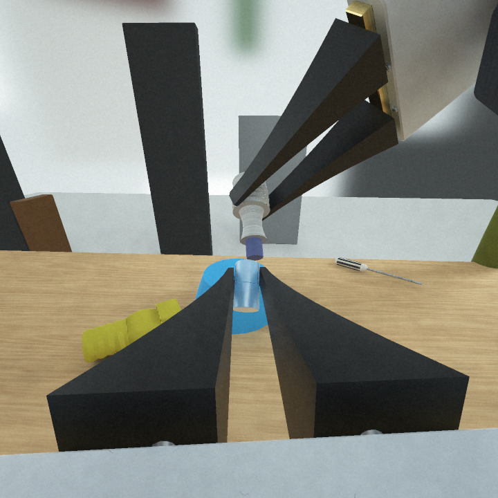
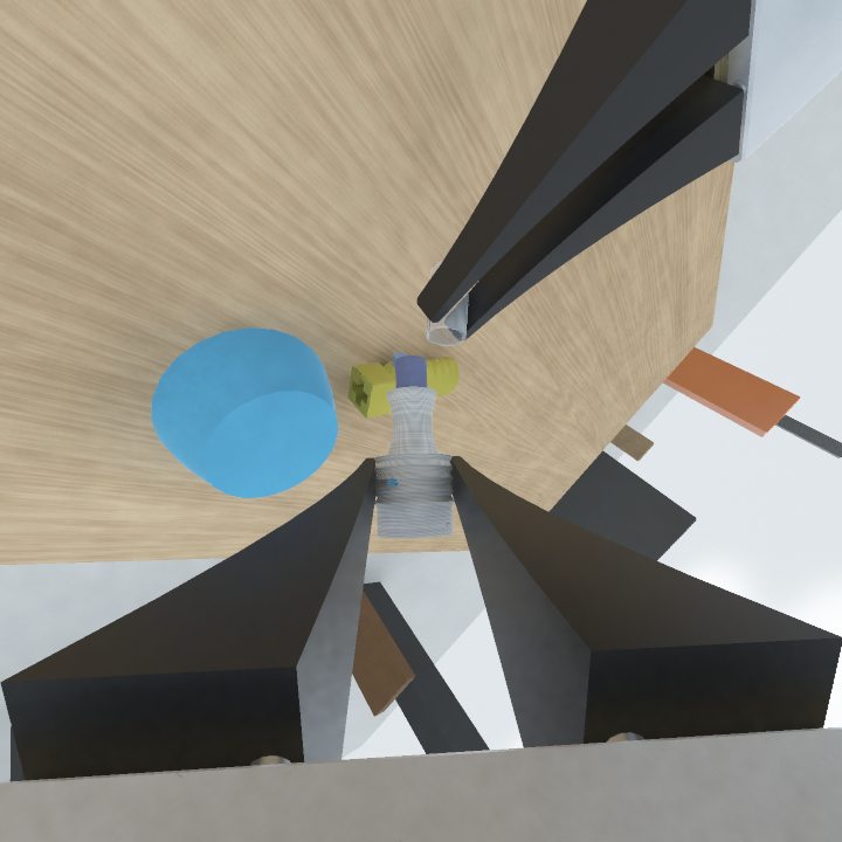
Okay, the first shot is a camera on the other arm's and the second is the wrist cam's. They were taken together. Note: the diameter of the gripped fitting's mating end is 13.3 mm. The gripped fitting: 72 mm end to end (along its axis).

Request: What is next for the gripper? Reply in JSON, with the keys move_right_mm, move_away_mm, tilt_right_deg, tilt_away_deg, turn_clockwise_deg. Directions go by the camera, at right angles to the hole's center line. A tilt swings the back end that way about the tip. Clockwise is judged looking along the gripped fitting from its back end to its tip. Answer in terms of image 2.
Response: {"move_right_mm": 13.8, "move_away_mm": -3.8, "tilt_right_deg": -7, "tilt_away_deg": -3, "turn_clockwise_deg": 0}
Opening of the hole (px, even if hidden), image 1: [247, 264]
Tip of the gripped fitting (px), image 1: [254, 258]
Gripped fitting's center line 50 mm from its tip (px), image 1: [250, 203]
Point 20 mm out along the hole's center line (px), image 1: [249, 239]
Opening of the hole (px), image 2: [445, 336]
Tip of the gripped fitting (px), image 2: [410, 360]
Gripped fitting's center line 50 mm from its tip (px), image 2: [413, 478]
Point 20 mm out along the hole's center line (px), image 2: [442, 380]
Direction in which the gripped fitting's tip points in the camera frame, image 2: [-0.03, -0.98, 0.20]
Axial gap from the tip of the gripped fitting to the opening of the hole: 10.9 mm
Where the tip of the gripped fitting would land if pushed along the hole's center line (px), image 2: [413, 337]
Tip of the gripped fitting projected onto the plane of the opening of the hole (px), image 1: [254, 271]
